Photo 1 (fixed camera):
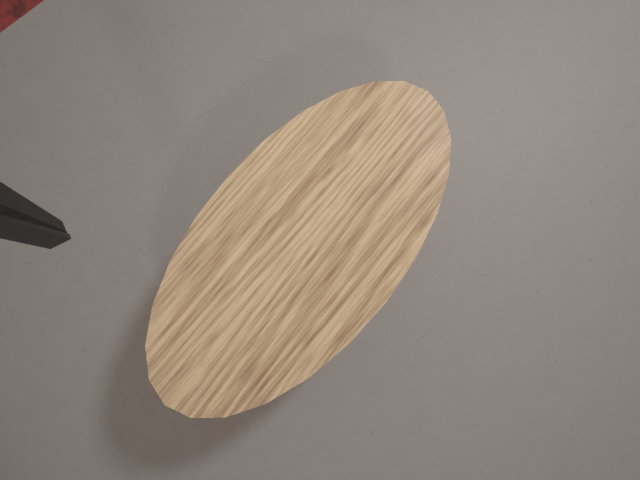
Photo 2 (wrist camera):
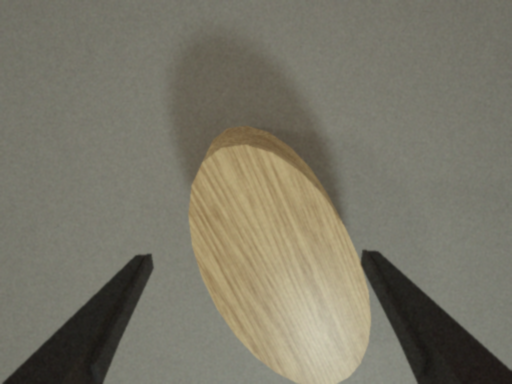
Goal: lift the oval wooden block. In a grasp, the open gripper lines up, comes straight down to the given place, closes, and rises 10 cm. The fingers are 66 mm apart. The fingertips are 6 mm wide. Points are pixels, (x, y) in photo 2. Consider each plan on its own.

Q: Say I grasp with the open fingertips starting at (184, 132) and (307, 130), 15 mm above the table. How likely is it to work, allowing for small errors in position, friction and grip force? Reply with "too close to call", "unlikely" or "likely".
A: unlikely

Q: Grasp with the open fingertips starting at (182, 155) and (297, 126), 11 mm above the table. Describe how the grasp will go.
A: It slips out as the fingers close.
